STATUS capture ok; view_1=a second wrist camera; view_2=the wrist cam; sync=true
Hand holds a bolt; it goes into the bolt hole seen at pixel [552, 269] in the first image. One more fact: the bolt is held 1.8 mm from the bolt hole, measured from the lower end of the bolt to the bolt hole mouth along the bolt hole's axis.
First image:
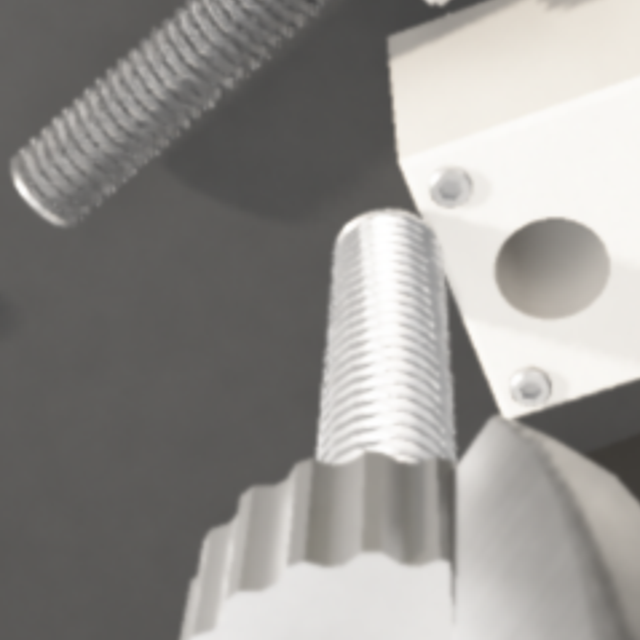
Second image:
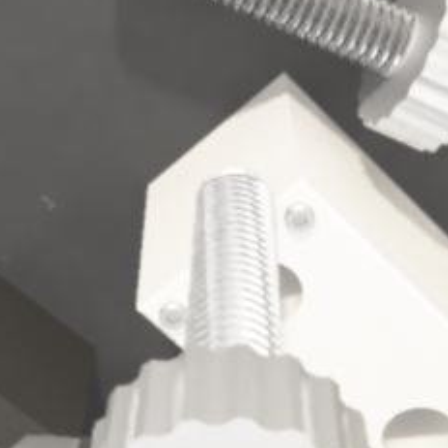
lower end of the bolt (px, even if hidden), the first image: (388, 256)
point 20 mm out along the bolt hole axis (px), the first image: (572, 342)
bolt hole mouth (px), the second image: (263, 293)
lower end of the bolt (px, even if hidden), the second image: (235, 202)
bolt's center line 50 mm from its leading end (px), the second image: (232, 361)
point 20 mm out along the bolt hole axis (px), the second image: (268, 356)
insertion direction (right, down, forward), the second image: [0.04, -0.40, 0.91]
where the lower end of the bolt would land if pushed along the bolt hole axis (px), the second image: (234, 197)
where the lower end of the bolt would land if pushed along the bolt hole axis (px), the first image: (387, 250)
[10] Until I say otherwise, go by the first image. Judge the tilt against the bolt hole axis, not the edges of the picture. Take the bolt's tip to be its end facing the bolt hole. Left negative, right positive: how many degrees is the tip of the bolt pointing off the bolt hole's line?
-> 2.3°
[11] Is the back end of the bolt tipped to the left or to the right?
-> left
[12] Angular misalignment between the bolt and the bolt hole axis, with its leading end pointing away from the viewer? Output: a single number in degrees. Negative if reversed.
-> -0.7
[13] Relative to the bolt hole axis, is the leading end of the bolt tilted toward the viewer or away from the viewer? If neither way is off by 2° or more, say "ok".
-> ok
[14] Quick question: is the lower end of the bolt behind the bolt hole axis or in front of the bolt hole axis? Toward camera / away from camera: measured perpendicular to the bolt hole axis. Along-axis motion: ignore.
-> in front
